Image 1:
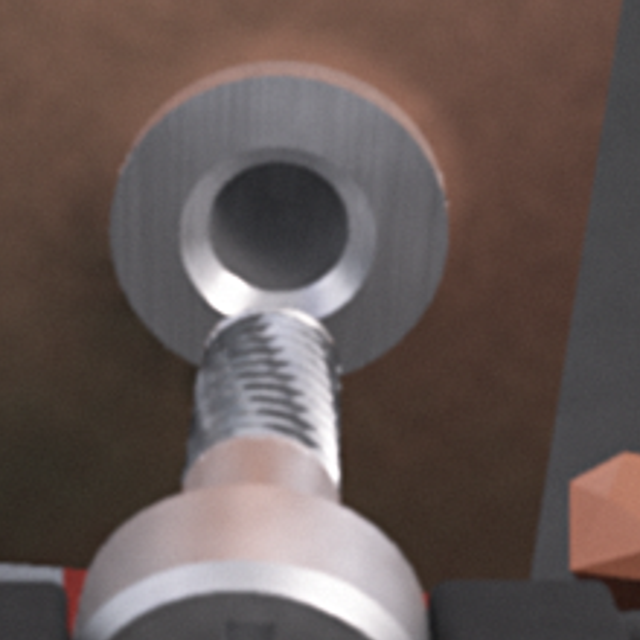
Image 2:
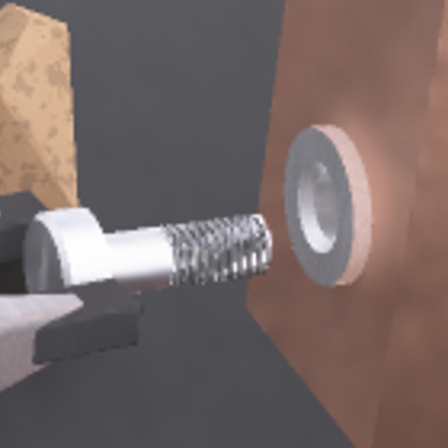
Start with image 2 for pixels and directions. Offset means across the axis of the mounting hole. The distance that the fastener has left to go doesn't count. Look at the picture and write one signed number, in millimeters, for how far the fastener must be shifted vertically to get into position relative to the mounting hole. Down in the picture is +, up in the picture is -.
-5 mm
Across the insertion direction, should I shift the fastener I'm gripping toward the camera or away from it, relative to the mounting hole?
I should shift it toward the camera.
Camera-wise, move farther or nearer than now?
Nearer
